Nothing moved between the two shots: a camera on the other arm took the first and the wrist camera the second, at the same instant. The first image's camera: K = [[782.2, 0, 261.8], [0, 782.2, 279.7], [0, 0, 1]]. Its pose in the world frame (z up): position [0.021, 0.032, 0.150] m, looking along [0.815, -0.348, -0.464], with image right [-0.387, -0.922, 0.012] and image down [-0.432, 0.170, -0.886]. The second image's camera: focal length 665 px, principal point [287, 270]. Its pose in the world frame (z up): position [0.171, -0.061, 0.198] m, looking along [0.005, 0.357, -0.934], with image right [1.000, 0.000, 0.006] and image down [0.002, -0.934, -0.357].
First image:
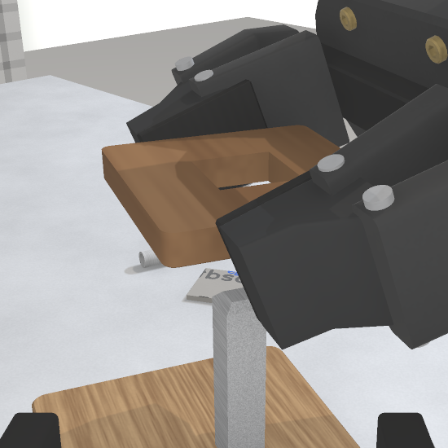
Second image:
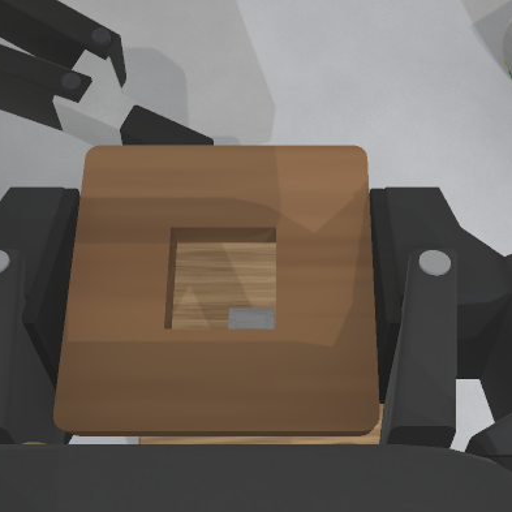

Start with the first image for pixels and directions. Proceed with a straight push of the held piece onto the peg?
Not yet. Shift the held piece 2.9 mm further from the camera. Then slide it straight on.
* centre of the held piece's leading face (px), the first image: [245, 200]
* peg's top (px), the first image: [239, 294]
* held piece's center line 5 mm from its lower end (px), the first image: [245, 177]
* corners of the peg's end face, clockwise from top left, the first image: [223, 291], [246, 286], [255, 297], [232, 302]
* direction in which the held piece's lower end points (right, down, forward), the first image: [-0.01, 0.88, 0.47]
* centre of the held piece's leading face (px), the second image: [225, 290]
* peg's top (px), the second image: [250, 327]
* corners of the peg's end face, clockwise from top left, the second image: [237, 314], [264, 314], [264, 340], [237, 340]
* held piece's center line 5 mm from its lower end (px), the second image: [222, 280]
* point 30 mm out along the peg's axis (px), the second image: [242, 275]
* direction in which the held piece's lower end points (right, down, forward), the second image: [0.00, 0.36, 0.93]
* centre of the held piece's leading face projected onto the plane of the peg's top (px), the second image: [234, 328]
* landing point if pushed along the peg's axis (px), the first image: [245, 300]
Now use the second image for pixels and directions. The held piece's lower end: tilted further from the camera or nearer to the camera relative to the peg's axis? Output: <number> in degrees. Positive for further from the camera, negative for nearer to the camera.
0
